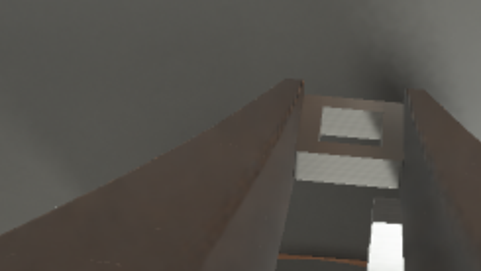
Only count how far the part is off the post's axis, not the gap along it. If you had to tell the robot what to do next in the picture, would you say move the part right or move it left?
I'd say move it right.

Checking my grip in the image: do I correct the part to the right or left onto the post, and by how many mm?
Right, 9.5 mm

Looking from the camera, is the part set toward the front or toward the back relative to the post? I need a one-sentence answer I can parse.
It is set toward the front.

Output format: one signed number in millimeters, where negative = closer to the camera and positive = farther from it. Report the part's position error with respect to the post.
-4.3
